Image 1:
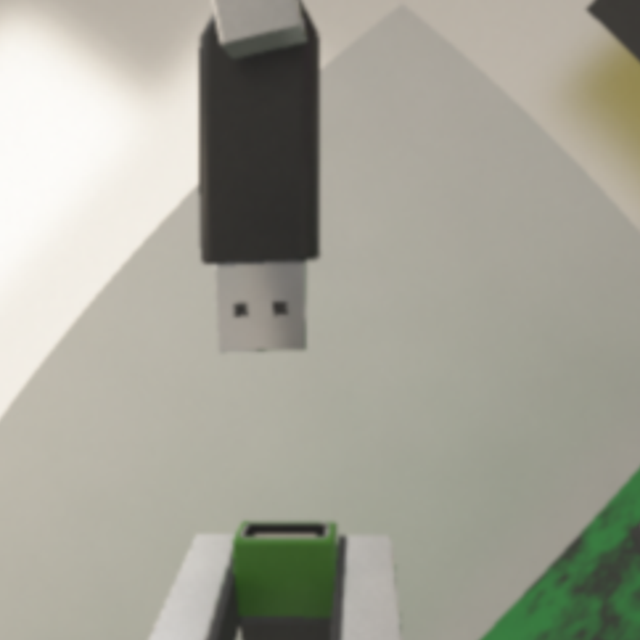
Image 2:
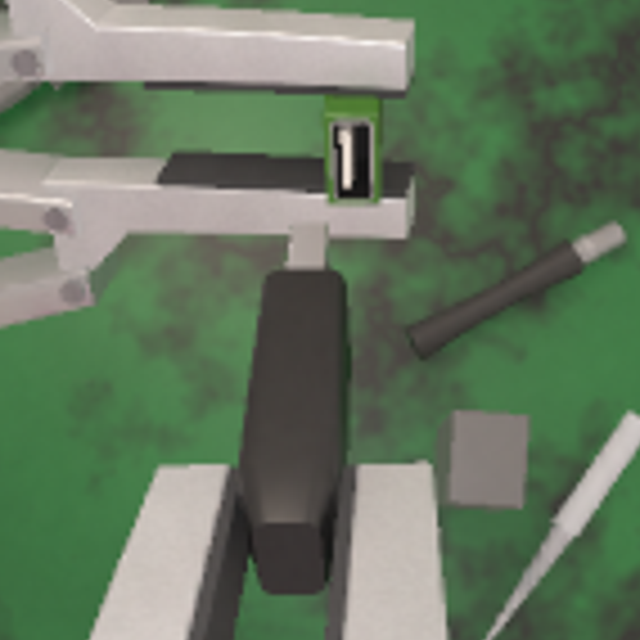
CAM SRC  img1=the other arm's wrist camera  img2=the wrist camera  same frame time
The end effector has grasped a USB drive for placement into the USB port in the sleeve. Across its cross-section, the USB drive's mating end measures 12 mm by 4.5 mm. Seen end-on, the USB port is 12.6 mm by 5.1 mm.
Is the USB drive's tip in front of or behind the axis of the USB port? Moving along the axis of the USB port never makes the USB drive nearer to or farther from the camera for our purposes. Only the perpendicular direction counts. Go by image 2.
in front
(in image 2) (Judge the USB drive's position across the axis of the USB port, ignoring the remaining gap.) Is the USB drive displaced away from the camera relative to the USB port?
No
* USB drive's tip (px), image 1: [264, 349]
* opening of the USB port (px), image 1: [285, 530]
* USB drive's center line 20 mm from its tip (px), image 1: [260, 203]
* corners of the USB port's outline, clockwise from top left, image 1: [248, 524], [326, 524], [324, 537], [242, 536]
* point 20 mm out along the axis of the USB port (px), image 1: [279, 403]
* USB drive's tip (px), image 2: [313, 262]
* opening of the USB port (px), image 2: [352, 161]
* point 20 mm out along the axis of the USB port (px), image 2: [348, 234]
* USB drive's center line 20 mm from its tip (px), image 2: [304, 362]
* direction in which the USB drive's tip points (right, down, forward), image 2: [-0.05, -0.71, 0.71]
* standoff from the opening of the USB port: 28.6 mm
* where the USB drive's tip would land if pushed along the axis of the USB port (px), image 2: [323, 153]
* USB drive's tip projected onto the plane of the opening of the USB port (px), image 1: [273, 541]
